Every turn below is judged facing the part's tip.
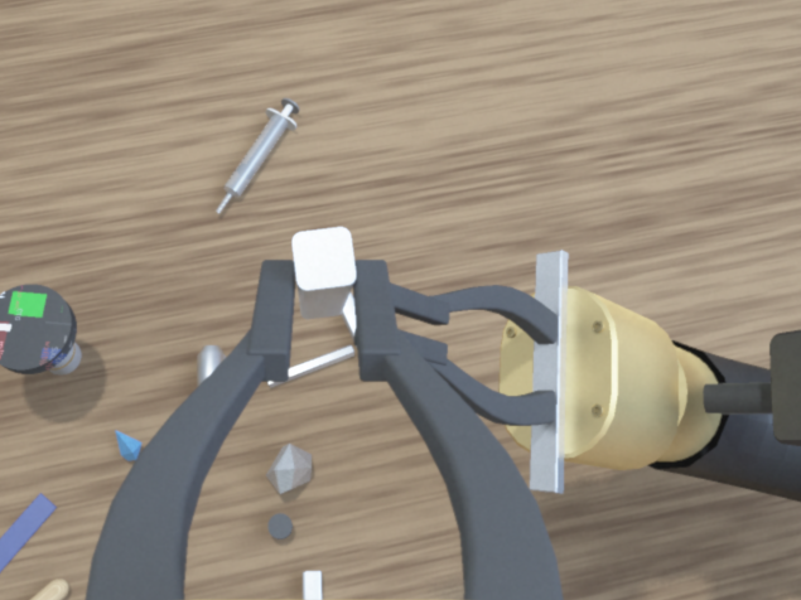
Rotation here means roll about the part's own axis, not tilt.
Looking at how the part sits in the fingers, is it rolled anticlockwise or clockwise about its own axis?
clockwise
